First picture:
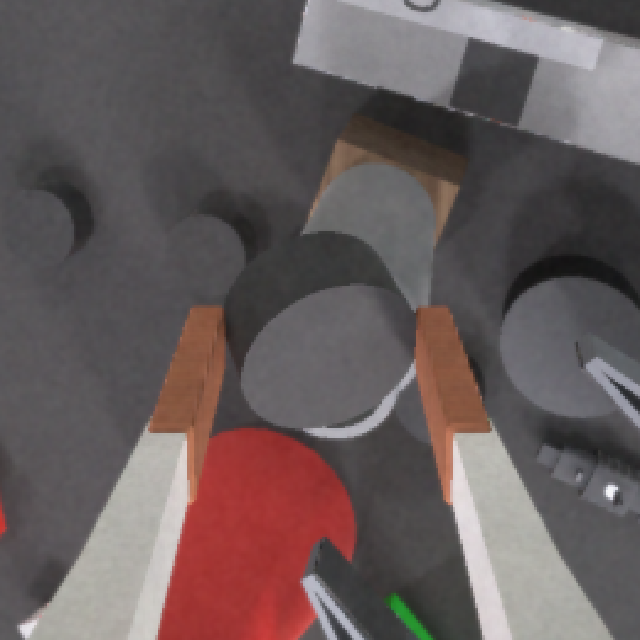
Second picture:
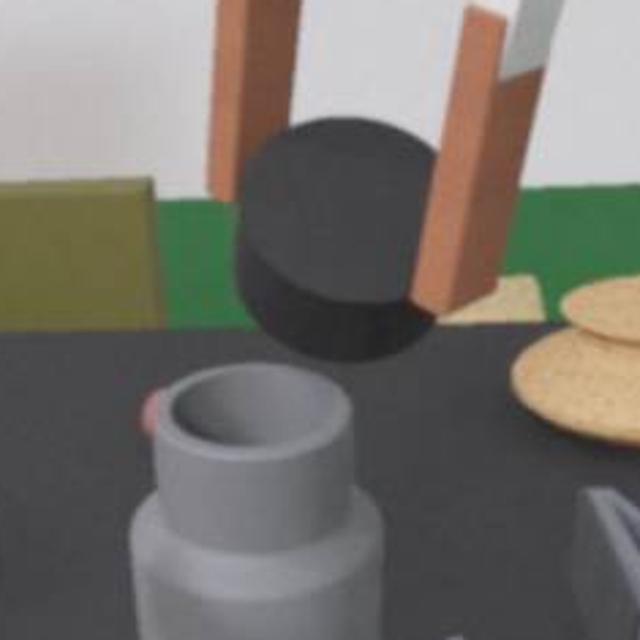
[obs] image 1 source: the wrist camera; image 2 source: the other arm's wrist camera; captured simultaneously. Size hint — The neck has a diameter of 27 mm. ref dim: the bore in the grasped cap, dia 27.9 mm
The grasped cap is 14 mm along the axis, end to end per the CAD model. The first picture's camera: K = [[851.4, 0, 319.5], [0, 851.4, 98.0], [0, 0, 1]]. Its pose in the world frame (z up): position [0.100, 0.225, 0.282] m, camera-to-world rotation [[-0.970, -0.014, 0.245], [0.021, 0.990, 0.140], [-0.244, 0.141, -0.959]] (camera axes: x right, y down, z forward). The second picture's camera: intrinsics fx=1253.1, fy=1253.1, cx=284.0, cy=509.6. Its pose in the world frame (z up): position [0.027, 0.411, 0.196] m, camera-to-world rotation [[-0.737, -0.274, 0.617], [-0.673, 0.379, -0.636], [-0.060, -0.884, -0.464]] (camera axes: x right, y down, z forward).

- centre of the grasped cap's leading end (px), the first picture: [306, 302]
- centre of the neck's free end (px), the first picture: [330, 376]
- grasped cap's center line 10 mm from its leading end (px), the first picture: [324, 341]
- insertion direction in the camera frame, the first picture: [0.16, -0.18, 0.97]
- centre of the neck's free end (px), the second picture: [252, 406]
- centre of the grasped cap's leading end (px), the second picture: [340, 272]
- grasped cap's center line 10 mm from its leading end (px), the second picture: [351, 226]
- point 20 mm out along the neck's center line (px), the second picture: [247, 265]
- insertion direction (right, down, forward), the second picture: [0.02, 0.84, 0.54]
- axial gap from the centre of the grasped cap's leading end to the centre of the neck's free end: 12.3 mm
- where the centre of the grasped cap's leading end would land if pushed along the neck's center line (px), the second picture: [340, 352]
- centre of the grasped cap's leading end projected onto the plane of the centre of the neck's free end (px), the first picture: [317, 275]

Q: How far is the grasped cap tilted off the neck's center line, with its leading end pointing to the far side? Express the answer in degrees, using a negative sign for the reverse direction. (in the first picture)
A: -9.7

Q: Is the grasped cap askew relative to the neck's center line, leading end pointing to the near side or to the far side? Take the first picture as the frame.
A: near side

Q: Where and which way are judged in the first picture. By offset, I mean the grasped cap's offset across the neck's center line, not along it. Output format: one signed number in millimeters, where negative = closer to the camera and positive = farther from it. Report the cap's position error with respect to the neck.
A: -18.7

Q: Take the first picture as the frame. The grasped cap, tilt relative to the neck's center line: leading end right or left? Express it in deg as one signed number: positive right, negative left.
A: -31.1

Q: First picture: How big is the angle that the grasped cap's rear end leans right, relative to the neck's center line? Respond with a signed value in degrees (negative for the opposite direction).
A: +31.1

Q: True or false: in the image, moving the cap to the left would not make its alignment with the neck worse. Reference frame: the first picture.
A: False

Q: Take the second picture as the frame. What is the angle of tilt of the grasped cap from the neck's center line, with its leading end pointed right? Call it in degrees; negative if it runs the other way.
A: -6.9

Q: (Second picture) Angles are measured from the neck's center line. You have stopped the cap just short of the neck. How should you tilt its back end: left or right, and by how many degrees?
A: Left, 6.9°

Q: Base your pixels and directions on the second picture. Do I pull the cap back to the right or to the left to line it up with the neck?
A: left

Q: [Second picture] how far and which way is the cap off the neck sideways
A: 12.4 mm right
